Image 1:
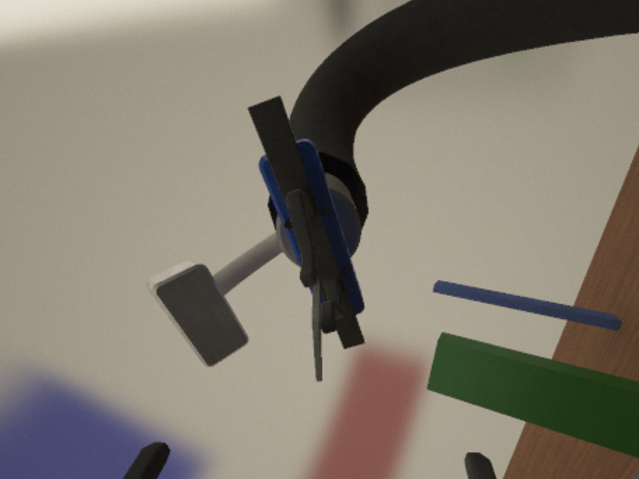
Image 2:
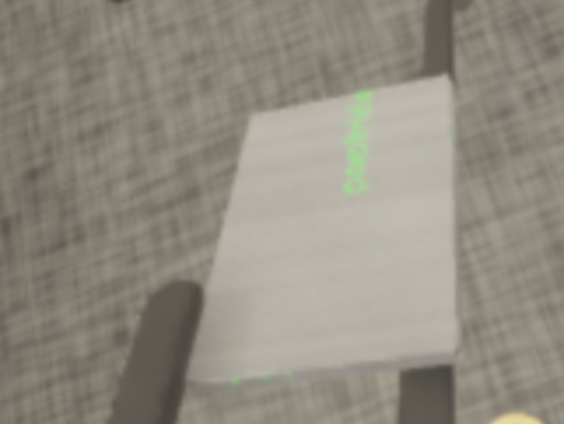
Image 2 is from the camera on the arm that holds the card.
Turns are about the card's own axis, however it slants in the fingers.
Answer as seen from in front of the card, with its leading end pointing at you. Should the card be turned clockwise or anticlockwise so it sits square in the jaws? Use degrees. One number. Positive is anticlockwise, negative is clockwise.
17

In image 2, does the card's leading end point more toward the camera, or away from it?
Away
